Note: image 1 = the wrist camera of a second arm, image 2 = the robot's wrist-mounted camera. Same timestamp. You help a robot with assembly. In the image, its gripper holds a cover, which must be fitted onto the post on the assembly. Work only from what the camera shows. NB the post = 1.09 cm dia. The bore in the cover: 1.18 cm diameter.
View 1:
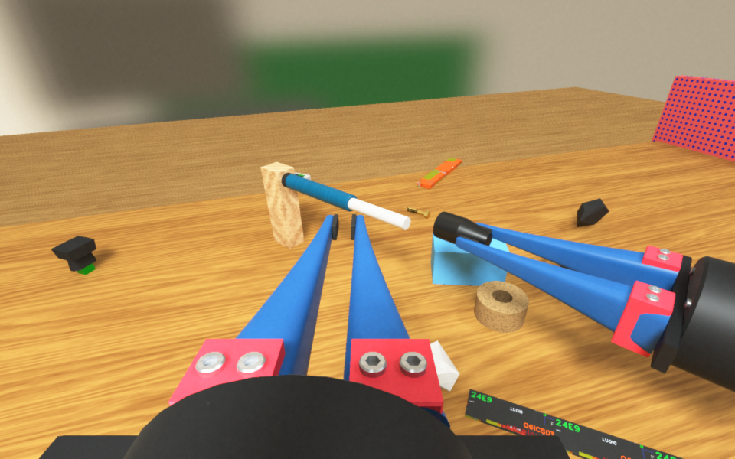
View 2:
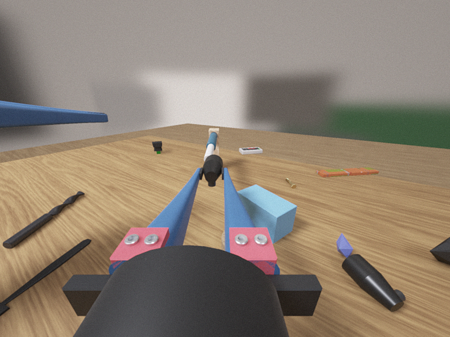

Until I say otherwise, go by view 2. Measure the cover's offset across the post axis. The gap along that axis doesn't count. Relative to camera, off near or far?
Near
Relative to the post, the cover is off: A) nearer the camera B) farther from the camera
A
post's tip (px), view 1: (406, 223)
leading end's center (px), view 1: (440, 224)
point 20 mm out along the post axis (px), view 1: (427, 231)
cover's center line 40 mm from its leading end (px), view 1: (488, 240)
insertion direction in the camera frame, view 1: [-0.75, -0.30, 0.59]
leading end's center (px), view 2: (213, 163)
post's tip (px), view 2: (207, 159)
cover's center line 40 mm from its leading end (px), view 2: (211, 177)
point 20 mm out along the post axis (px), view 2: (206, 164)
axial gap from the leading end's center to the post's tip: 26 mm
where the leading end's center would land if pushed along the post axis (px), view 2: (214, 156)
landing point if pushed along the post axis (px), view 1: (413, 215)
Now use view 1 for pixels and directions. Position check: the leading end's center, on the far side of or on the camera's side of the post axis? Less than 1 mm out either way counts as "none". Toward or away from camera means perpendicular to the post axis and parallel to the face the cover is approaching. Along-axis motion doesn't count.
far side
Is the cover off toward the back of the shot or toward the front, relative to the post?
Toward the back
